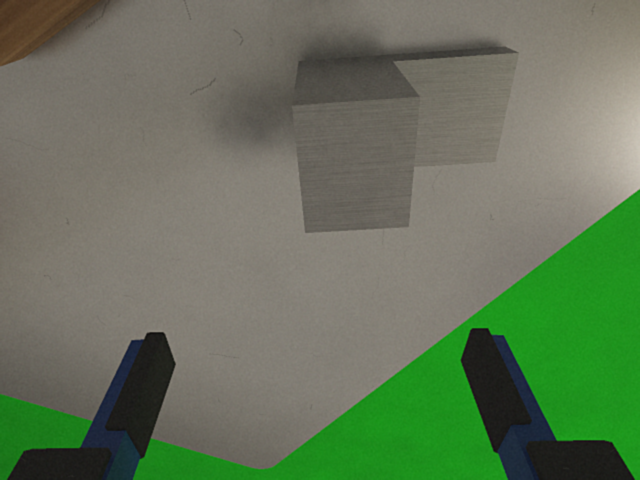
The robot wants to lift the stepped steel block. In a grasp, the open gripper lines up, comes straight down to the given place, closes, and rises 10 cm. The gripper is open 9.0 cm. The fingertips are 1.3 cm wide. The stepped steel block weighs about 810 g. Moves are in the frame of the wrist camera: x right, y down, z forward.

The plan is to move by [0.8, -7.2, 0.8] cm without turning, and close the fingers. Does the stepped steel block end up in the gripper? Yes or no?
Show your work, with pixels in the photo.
Open fingertips: [205, 120] and [479, 118]
Their height above the table: 3.6 cm
Way in: clear.
The fingers overlap it by 2.1 cm from their tips.
Width at the pads: 3.4 cm
Once gripped, the pads press on it head-on.
Weight: about 810 g
Center of mass: [372, 131], 1.3 cm horizontally from the middle of where it's gripped
The pads can hold that.
Answer: Yes

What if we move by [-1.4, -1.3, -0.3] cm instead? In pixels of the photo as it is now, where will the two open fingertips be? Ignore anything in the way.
[120, 307] and [420, 304]

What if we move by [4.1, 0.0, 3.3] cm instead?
[309, 325] and [539, 322]

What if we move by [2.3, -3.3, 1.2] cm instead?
[254, 241] and [520, 238]

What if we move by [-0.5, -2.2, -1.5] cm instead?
[130, 281] and [467, 277]
